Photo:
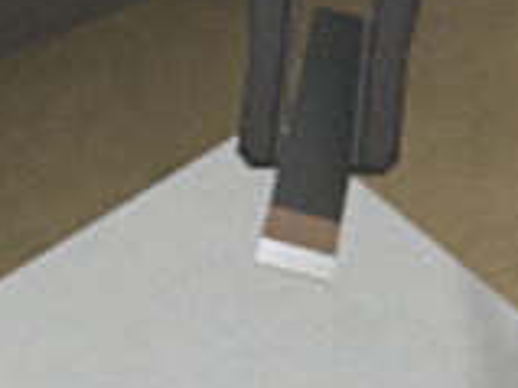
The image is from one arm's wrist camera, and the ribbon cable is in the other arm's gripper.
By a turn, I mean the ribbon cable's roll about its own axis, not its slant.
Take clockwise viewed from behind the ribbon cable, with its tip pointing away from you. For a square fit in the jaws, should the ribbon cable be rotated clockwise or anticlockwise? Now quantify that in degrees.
13 degrees clockwise
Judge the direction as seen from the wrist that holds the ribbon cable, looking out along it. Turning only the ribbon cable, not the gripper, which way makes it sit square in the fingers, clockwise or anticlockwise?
Clockwise
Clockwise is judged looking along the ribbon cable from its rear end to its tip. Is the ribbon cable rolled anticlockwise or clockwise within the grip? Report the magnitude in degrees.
13 degrees anticlockwise
